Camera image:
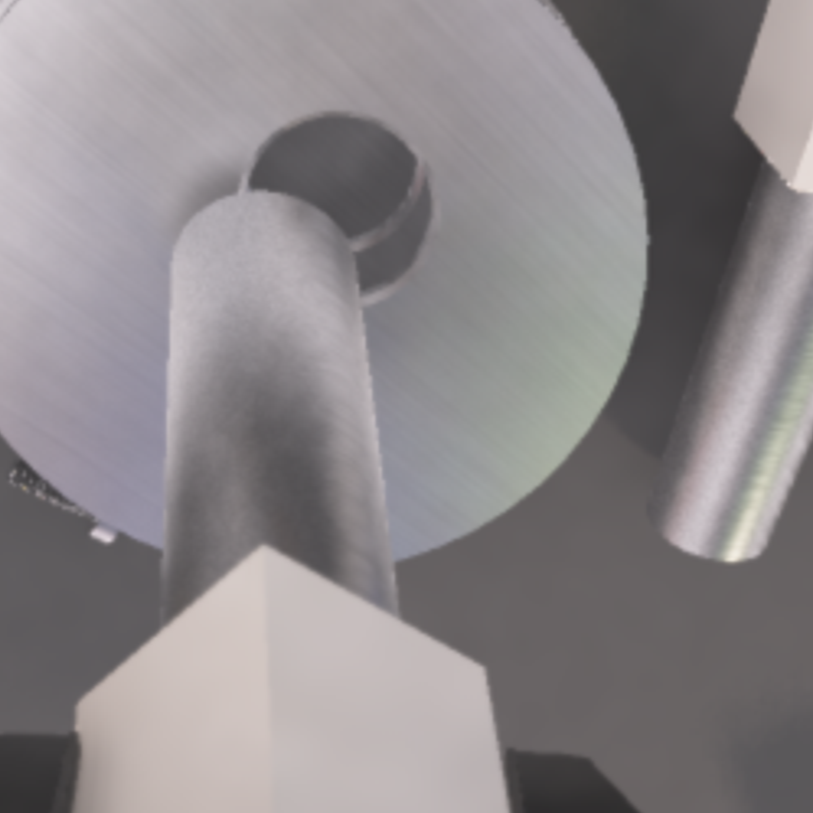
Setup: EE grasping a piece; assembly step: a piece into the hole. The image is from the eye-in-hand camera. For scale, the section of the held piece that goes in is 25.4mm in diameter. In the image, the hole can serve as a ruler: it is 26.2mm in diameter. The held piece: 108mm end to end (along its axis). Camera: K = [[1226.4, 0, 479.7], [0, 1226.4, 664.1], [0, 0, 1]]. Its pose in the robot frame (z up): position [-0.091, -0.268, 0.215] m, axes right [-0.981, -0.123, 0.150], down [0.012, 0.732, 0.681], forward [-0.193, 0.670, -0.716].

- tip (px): (265, 275)
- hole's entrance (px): (340, 215)
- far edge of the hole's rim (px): (347, 302)
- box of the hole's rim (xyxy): [244, 118, 432, 302]
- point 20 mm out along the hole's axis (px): (350, 280)
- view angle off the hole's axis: 23°
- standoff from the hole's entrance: 4.0 mm
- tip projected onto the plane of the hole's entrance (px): (264, 262)
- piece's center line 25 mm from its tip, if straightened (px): (270, 366)
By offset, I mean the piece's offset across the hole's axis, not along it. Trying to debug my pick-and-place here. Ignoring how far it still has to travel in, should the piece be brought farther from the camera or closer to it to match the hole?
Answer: Closer
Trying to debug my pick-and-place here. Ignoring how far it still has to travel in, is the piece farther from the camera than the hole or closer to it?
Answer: Farther
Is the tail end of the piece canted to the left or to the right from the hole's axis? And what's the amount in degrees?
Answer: left, 1°
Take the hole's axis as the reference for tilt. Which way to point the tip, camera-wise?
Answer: Away from the camera.
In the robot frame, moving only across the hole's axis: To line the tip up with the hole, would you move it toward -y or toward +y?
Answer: -y
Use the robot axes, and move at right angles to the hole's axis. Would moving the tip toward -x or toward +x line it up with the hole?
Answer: -x
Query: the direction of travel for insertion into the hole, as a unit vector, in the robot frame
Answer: [0.00, 0.00, -1.00]
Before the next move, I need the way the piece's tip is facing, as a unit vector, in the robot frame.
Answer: [0.00, -0.14, -0.99]
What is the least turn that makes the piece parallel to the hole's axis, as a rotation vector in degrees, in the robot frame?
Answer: [8, 0, 0]
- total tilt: 8°
